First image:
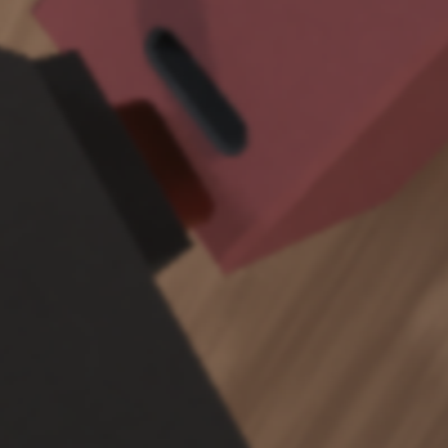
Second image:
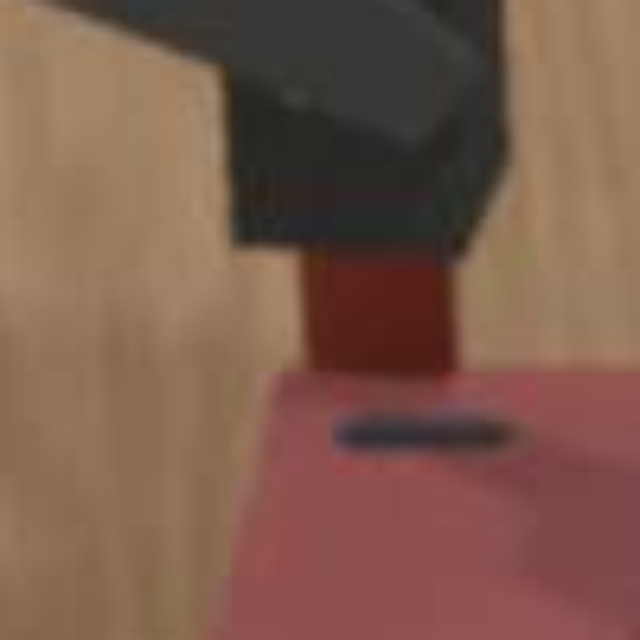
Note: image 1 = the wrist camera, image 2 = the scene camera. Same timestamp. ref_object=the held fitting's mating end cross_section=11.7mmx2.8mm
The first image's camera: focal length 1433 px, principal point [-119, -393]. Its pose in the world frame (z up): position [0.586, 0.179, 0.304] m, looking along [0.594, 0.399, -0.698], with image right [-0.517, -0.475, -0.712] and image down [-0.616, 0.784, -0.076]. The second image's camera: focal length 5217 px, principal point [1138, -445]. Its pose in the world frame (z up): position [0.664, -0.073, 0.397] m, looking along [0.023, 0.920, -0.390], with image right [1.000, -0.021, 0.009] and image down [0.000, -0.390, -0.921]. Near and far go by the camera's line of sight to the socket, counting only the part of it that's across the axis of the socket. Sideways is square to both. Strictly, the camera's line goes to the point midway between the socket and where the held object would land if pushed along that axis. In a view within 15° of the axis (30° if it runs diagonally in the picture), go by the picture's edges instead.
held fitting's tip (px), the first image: [173, 158]
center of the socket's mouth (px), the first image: [194, 89]
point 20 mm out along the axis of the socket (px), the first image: [53, 130]
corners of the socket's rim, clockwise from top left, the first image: [162, 26], [249, 133], [228, 156], [144, 48]
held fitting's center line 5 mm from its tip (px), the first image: [140, 169]
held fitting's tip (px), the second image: [382, 367]
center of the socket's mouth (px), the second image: [423, 433]
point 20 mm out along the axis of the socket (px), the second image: [411, 191]
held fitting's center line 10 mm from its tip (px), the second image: [375, 248]
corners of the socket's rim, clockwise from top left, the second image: [344, 422], [507, 421], [503, 444], [339, 445]
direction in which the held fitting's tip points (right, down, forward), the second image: [-0.01, 0.92, 0.39]
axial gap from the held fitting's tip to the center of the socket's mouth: 2.8 mm
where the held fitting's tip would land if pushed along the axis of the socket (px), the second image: [384, 401]
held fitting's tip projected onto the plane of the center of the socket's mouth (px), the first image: [191, 152]

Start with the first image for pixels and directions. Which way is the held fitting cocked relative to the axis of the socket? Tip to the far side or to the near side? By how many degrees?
0°

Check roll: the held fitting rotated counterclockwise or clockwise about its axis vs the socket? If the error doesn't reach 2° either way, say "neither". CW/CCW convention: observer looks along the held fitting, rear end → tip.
clockwise

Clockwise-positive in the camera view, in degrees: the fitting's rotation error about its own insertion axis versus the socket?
7°

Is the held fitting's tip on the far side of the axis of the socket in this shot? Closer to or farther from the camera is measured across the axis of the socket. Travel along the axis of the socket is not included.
yes

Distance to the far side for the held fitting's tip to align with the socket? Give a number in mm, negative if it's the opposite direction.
-2.6
